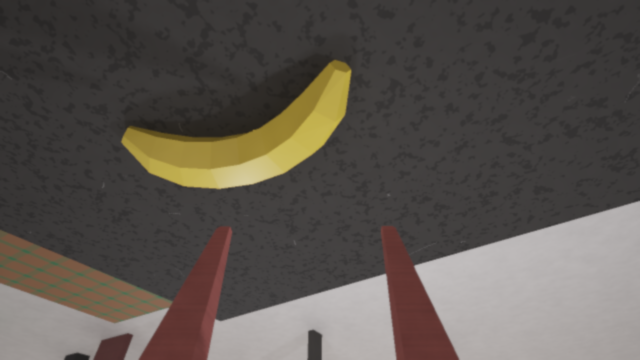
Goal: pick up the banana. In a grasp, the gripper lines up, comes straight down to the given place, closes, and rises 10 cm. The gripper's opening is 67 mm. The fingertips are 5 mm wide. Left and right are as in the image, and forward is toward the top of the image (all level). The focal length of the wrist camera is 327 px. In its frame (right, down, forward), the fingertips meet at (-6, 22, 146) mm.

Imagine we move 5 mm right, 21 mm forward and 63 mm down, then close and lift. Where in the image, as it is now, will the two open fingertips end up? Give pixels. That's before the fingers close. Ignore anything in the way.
(255, 108) and (382, 106)

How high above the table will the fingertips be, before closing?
13 mm

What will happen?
It slips out of the fingers as they lift.

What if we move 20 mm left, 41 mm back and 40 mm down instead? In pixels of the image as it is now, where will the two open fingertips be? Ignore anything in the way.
(225, 213) and (332, 212)

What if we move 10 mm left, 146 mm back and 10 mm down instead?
(257, 324) and (342, 324)
